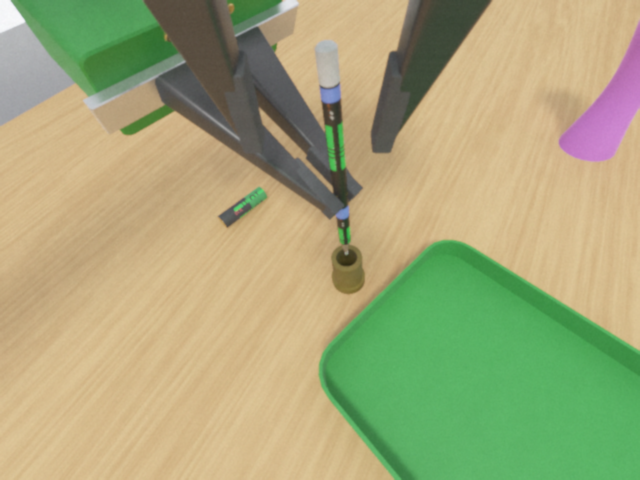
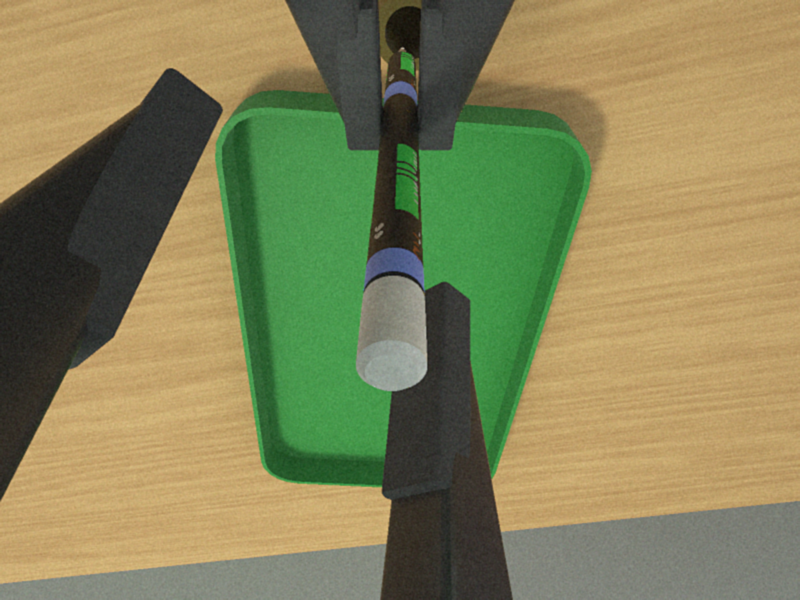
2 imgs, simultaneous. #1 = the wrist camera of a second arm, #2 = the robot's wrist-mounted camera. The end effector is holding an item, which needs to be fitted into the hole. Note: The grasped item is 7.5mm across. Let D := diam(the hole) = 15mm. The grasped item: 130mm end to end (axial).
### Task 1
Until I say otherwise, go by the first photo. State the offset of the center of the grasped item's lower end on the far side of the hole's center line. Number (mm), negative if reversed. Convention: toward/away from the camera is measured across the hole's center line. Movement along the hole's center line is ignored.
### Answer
-3.1

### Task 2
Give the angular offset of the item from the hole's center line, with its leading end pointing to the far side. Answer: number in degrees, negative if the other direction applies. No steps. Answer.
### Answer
0

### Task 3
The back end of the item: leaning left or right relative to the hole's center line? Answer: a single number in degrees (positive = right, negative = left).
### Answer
0

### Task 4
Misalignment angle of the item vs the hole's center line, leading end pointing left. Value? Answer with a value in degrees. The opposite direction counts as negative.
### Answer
0

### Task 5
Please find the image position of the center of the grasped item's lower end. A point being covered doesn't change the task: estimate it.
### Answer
(346,254)

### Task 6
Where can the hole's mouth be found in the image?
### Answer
(346,257)

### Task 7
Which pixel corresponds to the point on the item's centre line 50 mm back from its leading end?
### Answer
(341,206)

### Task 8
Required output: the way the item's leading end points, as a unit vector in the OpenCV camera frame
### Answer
[0.13, 0.57, 0.81]

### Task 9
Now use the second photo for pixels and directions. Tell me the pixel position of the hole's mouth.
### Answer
(409,33)

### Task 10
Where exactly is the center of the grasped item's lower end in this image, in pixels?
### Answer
(402,49)

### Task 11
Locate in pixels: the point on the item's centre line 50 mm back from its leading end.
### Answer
(400,107)

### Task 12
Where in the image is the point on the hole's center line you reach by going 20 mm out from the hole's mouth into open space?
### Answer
(410,50)

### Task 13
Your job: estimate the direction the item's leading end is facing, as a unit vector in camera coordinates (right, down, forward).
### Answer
[0.01, -0.63, 0.78]

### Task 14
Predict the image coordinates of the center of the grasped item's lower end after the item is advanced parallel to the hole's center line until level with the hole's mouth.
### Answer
(402,41)

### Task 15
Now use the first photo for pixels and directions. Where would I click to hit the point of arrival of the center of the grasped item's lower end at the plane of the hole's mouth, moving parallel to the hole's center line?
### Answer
(347,261)

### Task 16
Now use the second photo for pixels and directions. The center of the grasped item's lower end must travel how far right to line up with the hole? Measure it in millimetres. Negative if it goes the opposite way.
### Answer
2.2

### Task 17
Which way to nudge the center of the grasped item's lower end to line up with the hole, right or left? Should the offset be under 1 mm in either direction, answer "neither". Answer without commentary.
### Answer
Right
